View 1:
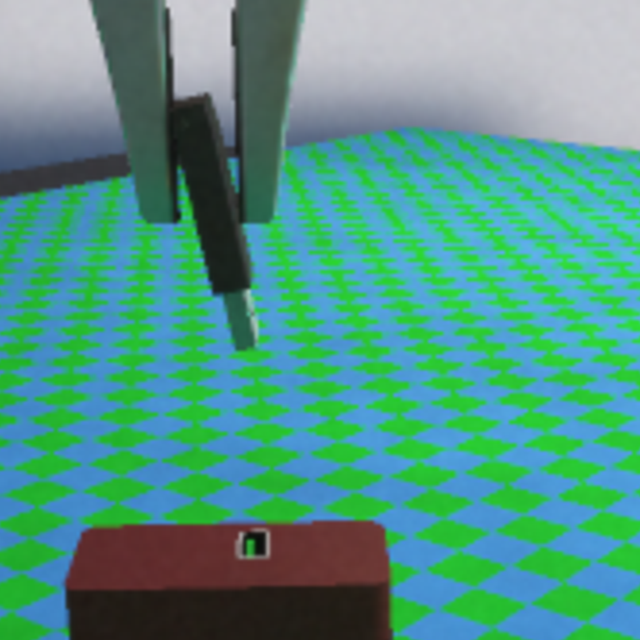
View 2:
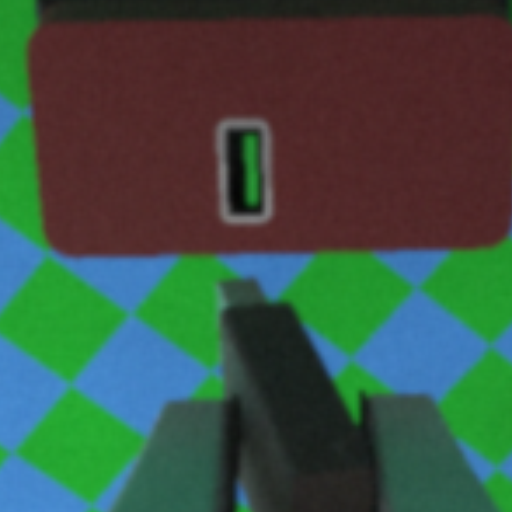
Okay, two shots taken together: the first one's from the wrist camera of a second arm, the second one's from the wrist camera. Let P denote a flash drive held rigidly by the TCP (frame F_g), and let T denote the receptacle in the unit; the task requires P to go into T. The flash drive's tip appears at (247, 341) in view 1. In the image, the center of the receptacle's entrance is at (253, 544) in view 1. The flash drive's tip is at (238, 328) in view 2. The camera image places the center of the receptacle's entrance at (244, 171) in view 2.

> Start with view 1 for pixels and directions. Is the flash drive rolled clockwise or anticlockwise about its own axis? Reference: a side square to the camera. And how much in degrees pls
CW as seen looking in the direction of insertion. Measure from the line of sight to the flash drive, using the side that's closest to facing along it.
Can't tell exactly from this view: somewhere between 12° clockwise and 18° anticlockwise. A closer look or another angle would help.
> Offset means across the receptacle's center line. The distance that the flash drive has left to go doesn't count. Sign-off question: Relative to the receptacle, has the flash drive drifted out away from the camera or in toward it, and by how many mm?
Out away from the camera, 3.9 mm
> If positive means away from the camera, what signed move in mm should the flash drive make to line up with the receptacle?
-3.9 mm
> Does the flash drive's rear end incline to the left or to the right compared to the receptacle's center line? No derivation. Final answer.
left
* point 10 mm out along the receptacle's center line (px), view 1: (252, 499)
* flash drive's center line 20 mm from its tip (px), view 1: (224, 243)
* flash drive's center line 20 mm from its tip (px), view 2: (272, 406)
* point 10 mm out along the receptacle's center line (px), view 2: (243, 197)
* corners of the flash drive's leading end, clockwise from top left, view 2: (215, 279), (256, 275), (260, 376), (220, 380)
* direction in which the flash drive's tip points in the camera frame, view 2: [-0.24, -0.39, 0.89]
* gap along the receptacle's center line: 42.2 mm
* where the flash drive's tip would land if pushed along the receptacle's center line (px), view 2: (246, 199)
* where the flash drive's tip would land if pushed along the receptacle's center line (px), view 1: (254, 537)
